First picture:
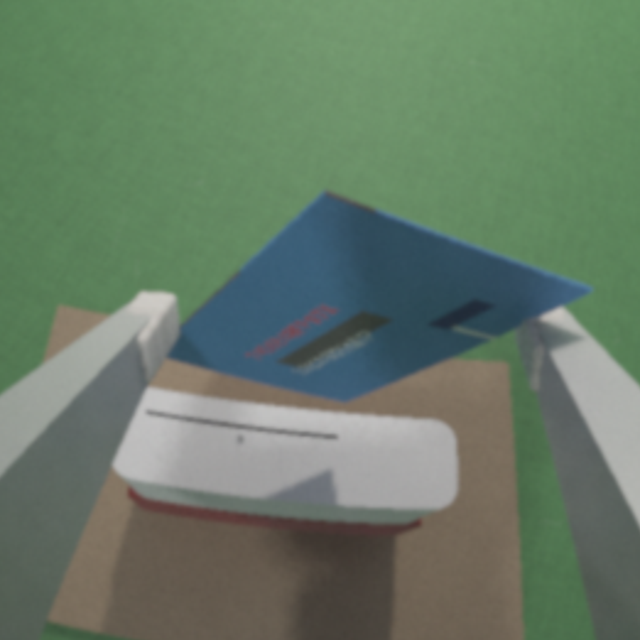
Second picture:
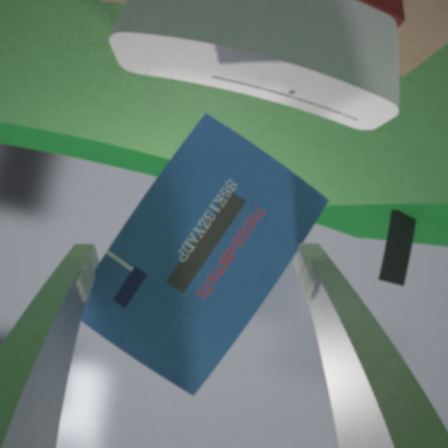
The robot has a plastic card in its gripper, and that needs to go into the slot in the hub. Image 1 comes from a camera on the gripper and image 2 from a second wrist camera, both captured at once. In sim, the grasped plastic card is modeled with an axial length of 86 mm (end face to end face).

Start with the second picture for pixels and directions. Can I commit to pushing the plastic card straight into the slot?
No. Tilt the plastic card's tail end 21° right and 5° farther from the camera, pivoting on its leading end. Move the plastic card 3.2 mm right and 6.9 mm closer to the camera. Then slide it straight in.
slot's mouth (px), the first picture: (242, 426)
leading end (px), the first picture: (253, 380)
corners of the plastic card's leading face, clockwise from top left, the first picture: (157, 352), (340, 398), (340, 402), (157, 356)
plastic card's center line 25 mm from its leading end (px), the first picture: (297, 356)
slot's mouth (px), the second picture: (289, 96)
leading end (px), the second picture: (269, 155)
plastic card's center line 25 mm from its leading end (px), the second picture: (229, 211)
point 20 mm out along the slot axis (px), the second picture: (280, 147)
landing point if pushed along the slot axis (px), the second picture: (278, 103)
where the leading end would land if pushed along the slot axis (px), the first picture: (251, 403)
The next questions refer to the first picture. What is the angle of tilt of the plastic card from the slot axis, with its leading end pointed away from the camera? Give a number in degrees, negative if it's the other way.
2
